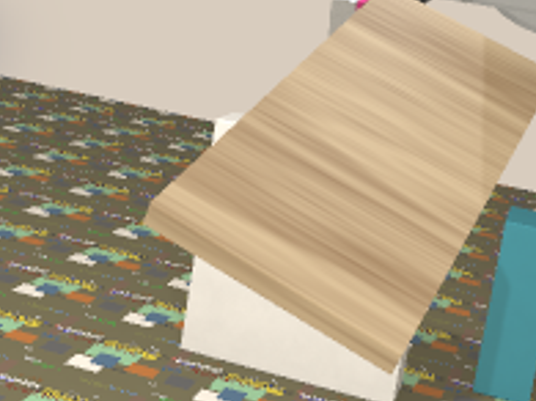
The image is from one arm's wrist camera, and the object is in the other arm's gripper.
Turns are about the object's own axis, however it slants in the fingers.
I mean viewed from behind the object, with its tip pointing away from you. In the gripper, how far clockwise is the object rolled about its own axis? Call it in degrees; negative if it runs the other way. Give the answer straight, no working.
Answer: -19
